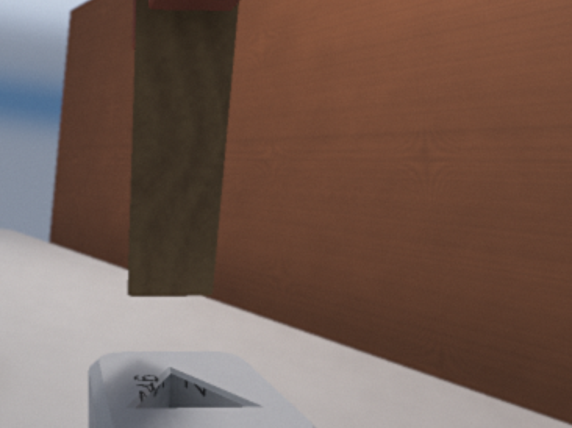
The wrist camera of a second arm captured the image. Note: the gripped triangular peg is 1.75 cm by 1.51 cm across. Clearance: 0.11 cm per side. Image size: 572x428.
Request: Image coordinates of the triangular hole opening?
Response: (184, 392)
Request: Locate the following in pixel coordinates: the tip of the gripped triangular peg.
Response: (165, 291)
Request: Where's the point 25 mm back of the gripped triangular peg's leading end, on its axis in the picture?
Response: (172, 167)
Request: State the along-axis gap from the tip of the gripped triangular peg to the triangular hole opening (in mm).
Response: 15.1
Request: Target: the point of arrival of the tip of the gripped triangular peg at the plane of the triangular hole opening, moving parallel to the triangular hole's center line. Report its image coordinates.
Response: (162, 357)
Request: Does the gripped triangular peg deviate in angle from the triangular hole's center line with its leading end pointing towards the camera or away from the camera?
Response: away
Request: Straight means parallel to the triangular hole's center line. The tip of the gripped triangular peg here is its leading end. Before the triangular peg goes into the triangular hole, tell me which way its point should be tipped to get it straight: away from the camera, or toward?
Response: Toward
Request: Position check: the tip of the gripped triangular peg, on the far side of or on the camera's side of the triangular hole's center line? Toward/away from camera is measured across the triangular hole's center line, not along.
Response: far side
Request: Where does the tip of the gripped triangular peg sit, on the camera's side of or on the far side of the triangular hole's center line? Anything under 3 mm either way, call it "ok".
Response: far side
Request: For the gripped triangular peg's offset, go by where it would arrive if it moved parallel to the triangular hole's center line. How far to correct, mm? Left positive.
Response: -4.9 mm
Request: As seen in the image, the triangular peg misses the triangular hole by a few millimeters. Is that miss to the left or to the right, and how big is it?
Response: To the left, 4.9 mm
